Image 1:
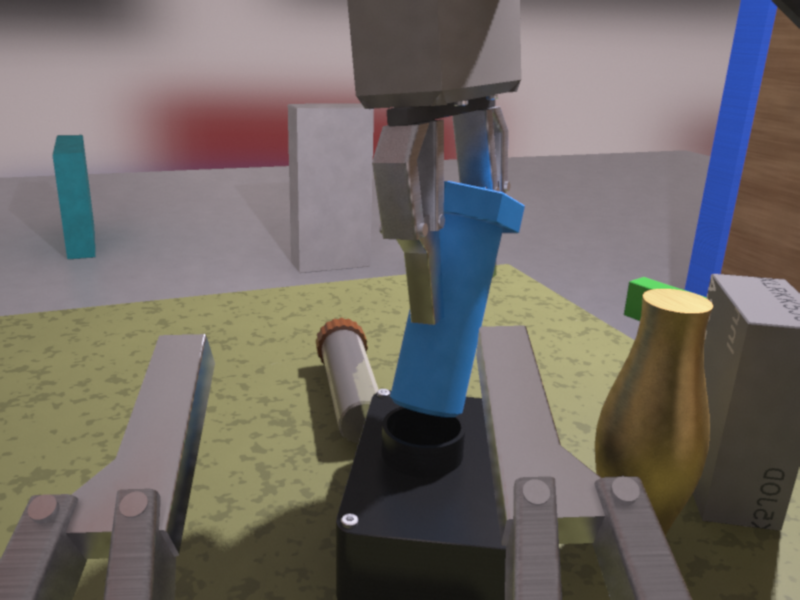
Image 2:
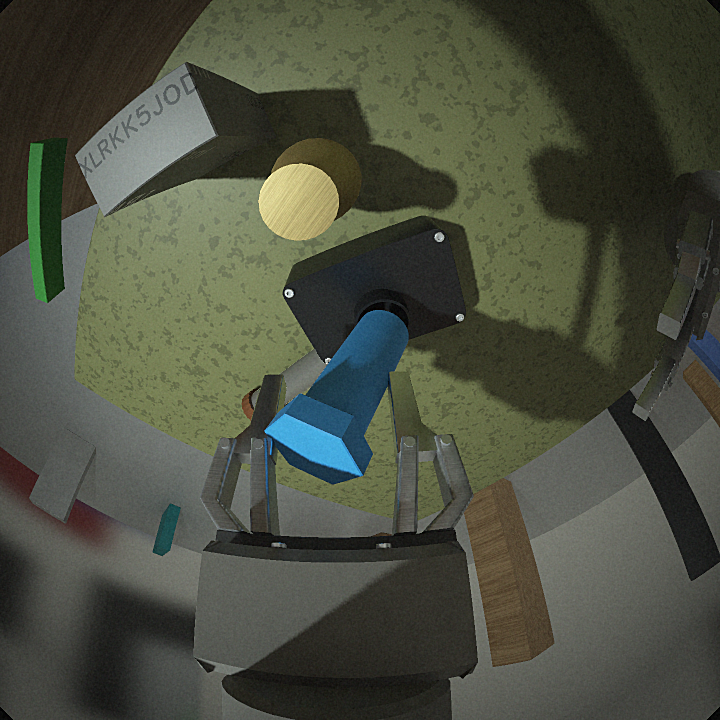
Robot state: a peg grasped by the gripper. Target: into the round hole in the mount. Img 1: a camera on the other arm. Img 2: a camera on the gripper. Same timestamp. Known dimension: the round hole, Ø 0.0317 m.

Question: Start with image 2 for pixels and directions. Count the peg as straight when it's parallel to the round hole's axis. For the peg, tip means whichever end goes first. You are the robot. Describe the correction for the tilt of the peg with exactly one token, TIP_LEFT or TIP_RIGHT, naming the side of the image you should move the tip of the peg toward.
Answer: TIP_LEFT
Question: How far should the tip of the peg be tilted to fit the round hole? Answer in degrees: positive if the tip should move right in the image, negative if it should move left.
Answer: -23°
